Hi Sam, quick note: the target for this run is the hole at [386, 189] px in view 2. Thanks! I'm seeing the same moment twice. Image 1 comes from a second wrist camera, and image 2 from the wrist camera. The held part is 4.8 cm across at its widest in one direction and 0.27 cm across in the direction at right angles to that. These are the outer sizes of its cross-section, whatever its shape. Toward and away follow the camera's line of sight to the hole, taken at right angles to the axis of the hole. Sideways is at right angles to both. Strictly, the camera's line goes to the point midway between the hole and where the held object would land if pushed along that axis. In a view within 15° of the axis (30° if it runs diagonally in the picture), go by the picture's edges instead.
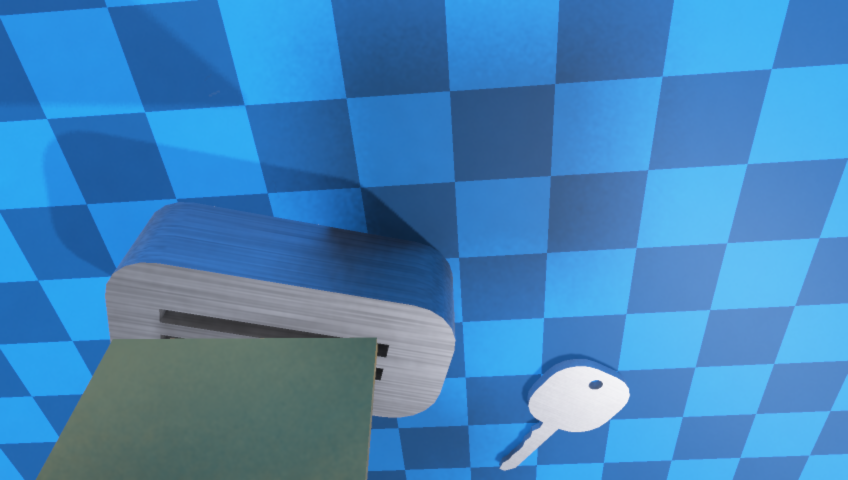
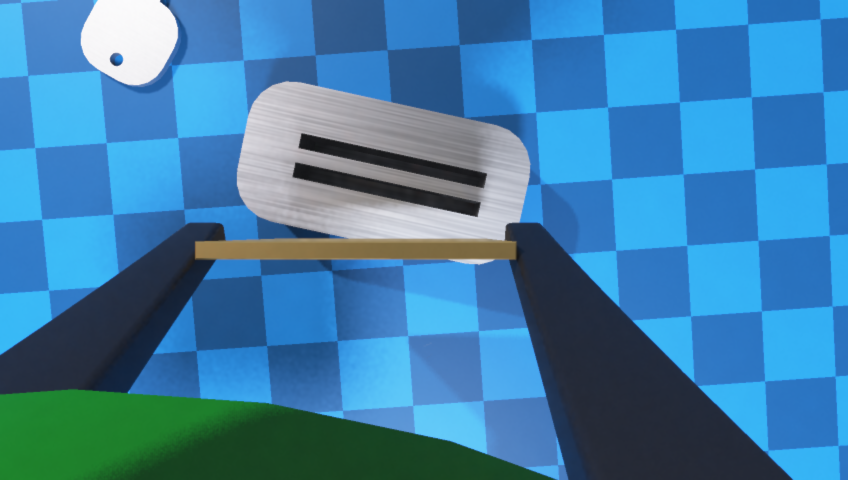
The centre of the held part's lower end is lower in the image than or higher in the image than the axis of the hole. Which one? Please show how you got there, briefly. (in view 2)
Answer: Leading end at [383, 244], hole at [386, 189]
Gap along the axis ≈ 16.1 mm
Pushed straight in, it lands at [387, 241]
Its miss has a component of 51.4 px toward the bottom of the picture
Scale that way ≈ 3.84 px/mm
Offset = 51.4 / 3.84 = 13.4 mm
Answer: Lower

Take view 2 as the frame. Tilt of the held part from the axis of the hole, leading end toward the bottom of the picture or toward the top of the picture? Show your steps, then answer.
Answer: Leading end at [383, 244]
50 mm back along its center line: [357, 250]
If it were straight, that would be at [361, 260]
The difference has a component of 10.2 px toward the top of the picture
At about 6.5 px/mm, that's 10.2 / 6.5 = 1.6 mm
Its rear end leans asin(1.6 / 50) = 2° that way, so its leading end points toward the bottom of the picture
Answer: Down

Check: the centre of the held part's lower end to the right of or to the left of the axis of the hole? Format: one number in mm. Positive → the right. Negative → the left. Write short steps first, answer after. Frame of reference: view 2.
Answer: Leading end at [383, 244], hole at [386, 189]
Gap along the axis ≈ 16.1 mm
Pushed straight in, it lands at [387, 241]
Its miss has a component of 0.5 px to the right
Scale that way ≈ 3.84 px/mm
Offset = 0.5 / 3.84 = 0.1 mm
Answer: 0.1

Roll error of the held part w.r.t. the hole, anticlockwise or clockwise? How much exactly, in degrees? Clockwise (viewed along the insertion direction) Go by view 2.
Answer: 12° anticlockwise

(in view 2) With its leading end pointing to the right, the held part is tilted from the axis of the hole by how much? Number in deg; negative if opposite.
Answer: 1

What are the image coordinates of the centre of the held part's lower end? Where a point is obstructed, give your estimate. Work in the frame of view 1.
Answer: [246, 342]

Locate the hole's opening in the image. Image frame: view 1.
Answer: [275, 333]

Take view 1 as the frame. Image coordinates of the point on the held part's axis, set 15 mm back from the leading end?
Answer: [225, 410]

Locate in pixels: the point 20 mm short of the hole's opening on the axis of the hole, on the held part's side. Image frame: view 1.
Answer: [254, 407]

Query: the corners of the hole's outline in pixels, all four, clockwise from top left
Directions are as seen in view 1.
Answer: [159, 308], [389, 345], [386, 357], [159, 322]

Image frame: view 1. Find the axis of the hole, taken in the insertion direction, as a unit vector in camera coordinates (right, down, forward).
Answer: [0.01, -0.58, 0.82]

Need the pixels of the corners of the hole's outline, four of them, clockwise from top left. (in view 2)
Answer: [295, 162], [480, 202], [477, 217], [292, 177]

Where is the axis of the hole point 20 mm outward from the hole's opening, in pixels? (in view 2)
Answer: [381, 186]

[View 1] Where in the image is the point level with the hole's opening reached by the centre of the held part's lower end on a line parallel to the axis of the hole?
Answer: [265, 286]

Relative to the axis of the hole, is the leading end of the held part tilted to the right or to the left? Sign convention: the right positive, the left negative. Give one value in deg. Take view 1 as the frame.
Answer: -1

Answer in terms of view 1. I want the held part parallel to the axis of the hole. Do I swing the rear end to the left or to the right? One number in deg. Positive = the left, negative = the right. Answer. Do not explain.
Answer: 1
